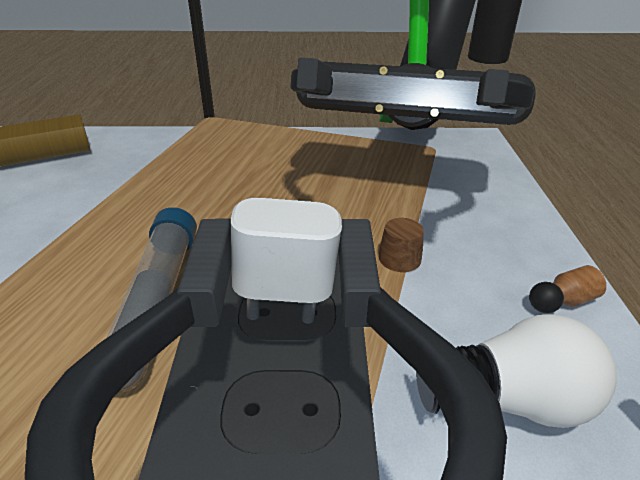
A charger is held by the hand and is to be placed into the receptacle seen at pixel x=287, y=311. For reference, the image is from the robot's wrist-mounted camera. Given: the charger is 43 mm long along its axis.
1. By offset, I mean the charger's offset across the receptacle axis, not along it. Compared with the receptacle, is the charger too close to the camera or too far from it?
Too close
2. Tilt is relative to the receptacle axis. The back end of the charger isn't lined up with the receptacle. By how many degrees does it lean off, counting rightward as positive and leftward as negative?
+4.9°
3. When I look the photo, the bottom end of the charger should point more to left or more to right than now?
right
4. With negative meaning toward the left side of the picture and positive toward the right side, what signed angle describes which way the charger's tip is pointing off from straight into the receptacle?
-4.9°
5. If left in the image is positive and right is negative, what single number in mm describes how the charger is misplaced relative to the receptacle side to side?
+2.7 mm
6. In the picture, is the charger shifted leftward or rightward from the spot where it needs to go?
It's shifted leftward.
